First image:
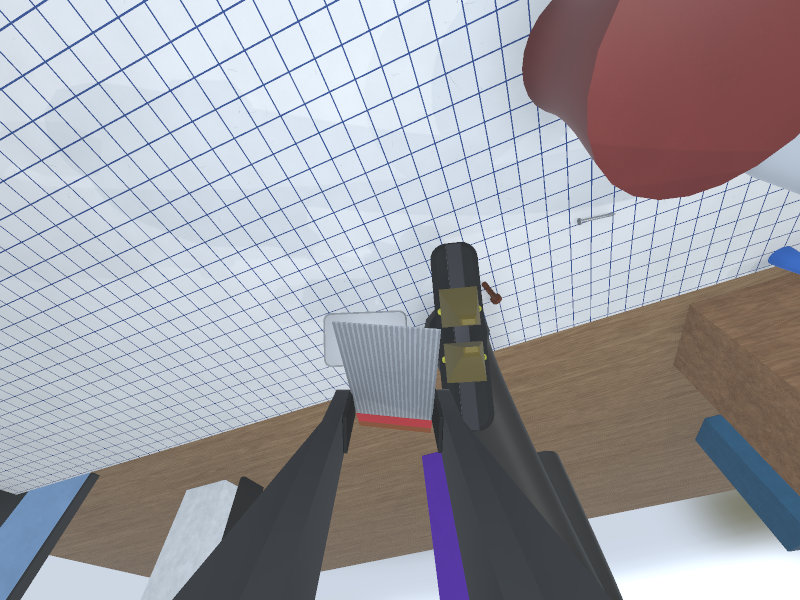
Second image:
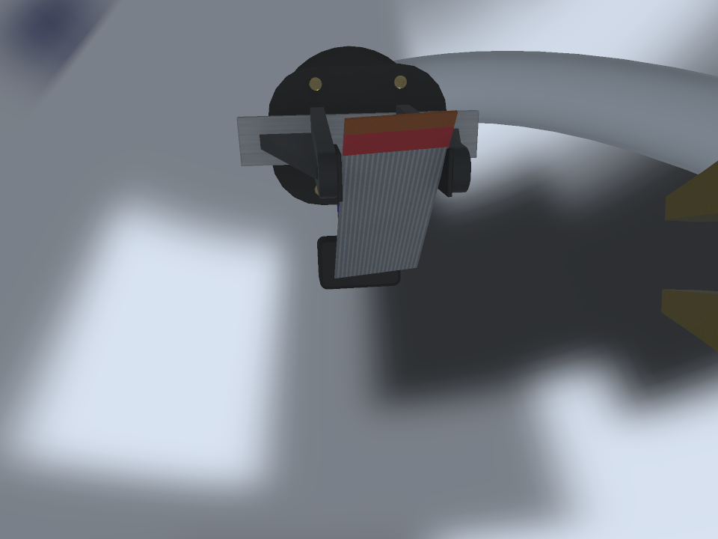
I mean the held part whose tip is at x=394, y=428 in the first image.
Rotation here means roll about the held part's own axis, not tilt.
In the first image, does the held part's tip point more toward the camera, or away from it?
away
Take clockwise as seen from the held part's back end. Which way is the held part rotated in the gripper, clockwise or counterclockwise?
clockwise
